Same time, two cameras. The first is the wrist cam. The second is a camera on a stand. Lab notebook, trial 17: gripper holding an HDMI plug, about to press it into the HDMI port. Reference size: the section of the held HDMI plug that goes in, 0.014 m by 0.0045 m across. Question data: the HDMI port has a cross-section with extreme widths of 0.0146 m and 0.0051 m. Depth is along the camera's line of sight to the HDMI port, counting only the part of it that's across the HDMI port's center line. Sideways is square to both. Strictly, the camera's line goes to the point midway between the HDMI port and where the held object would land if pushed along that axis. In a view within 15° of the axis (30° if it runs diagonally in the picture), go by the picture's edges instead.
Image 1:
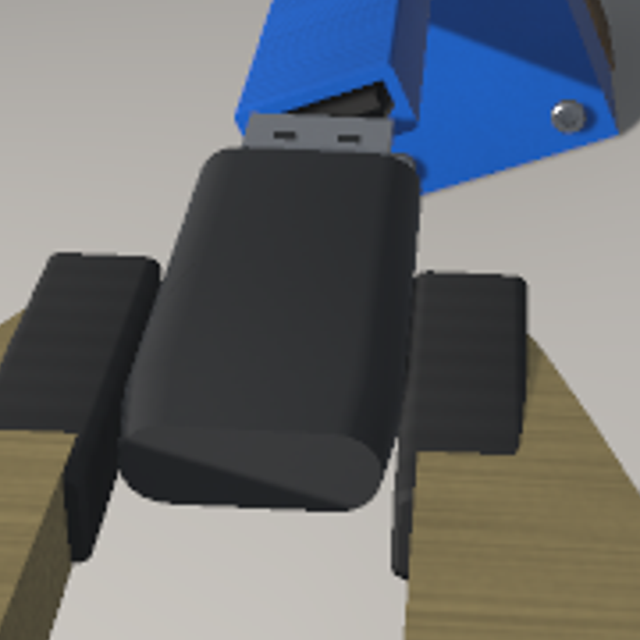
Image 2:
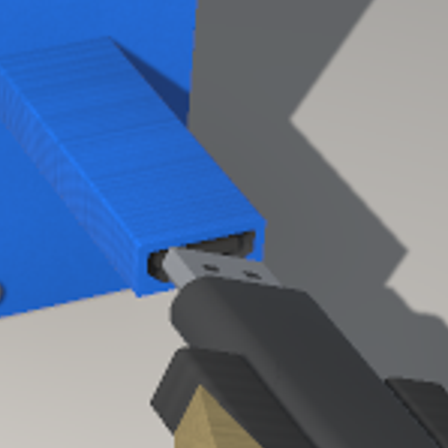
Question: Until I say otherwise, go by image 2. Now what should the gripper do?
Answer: Turn the HDMI plug 23° counterclockwise, as seen from its rear end. Then guide it straight in.
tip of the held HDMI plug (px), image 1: x=322, y=134
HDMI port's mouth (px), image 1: x=325, y=122
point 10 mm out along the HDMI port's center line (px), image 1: x=314, y=176
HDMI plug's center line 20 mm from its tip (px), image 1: x=296, y=253
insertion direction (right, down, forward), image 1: [0.03, -0.44, 0.90]
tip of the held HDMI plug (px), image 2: x=208, y=268
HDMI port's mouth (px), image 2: x=201, y=258
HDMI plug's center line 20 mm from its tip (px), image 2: x=282, y=360
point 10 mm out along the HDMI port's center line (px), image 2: x=237, y=302
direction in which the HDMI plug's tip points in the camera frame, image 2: [-0.47, -0.54, 0.69]
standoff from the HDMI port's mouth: 2.3 mm
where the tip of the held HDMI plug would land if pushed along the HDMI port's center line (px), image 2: x=200, y=258
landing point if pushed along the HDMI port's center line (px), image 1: x=324, y=122
